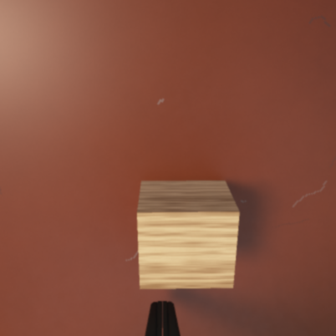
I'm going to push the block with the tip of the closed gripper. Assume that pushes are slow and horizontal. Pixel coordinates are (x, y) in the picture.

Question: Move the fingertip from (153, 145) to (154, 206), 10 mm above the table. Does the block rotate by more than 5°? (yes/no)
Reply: yes
